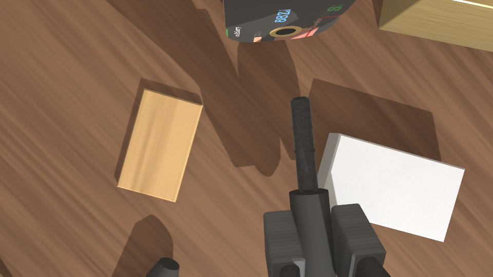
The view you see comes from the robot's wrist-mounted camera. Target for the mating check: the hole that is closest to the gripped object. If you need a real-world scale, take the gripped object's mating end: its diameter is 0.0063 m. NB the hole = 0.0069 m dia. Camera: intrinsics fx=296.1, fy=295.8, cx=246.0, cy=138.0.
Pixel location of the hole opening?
(285, 31)

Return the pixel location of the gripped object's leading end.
(299, 97)

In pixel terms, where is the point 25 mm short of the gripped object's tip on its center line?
(306, 175)

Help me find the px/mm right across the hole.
3.0

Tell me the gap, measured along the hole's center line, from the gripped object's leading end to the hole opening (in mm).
23.2

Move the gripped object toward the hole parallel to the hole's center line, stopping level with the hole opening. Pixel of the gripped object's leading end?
(293, 24)

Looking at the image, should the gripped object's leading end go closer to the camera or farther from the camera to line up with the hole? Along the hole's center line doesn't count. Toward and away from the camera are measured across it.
Farther

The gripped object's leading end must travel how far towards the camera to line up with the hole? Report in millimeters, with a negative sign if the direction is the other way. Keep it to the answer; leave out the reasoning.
-6.3

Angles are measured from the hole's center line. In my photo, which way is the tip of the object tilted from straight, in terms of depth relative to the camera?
Away from the camera

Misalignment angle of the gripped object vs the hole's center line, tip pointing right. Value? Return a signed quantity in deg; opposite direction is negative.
0
